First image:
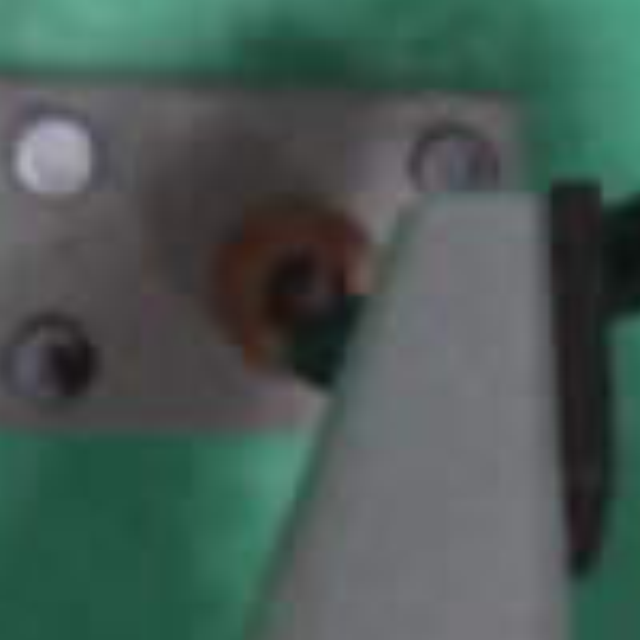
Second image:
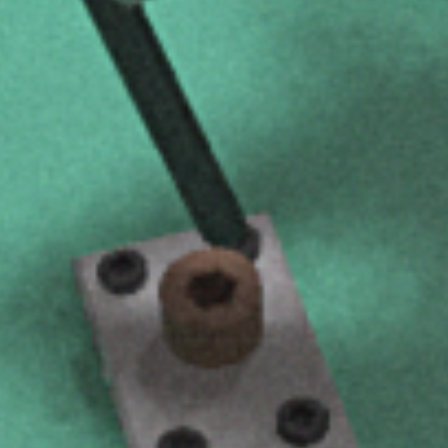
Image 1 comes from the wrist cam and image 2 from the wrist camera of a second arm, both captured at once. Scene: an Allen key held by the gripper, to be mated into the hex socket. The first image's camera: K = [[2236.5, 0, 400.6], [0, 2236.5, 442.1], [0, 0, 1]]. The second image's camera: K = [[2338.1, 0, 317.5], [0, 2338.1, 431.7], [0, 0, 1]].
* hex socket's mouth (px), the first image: (306, 296)
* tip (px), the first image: (319, 351)
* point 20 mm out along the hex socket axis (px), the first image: (348, 342)
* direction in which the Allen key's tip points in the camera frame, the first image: [-0.37, 0.06, 0.93]
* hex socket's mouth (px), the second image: (210, 287)
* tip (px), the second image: (226, 233)
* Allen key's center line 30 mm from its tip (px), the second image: (127, 33)
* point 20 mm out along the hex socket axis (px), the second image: (200, 172)
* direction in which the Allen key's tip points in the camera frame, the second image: [0.32, 0.65, 0.69]
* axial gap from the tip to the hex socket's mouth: 0.009 m
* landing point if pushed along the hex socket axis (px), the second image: (230, 284)
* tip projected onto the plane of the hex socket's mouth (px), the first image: (301, 330)
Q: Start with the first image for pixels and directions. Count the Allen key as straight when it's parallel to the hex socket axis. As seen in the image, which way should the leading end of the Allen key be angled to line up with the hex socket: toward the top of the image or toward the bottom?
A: top
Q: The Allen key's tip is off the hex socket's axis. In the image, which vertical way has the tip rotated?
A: Down
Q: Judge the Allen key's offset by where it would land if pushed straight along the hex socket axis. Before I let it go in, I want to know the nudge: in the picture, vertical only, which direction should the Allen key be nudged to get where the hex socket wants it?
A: Up
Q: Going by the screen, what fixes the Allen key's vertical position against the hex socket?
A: Bring it higher
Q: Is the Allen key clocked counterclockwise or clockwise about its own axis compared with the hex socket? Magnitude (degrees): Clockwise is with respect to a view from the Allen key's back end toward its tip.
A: counterclockwise, 4°
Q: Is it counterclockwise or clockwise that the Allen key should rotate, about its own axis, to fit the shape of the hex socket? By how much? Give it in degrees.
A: clockwise, 4°
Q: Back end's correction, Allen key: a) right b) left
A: b
